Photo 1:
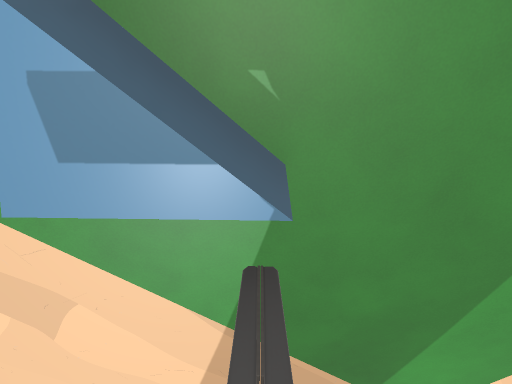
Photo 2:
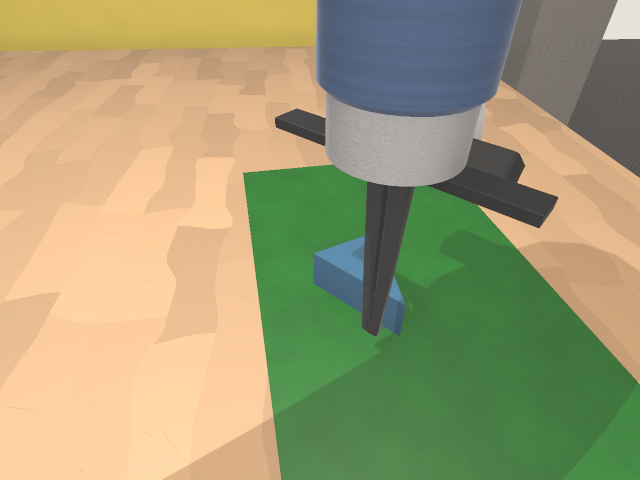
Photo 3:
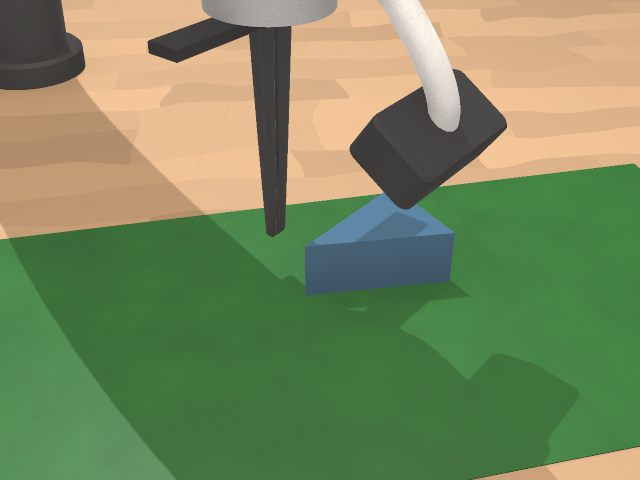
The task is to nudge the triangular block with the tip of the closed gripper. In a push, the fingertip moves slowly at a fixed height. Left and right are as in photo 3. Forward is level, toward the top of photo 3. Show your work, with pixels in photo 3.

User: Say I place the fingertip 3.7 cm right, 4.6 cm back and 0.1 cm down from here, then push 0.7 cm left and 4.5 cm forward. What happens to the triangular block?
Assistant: Center of mass: [383, 244]
Path: [344, 285] to [329, 236]
Looking along the push, its line passes 3.0 cm left of the center of mass.
Pushing on the left turns it clockwise.
Answer: It slides, and turns clockwise by about 30° (seen from above).
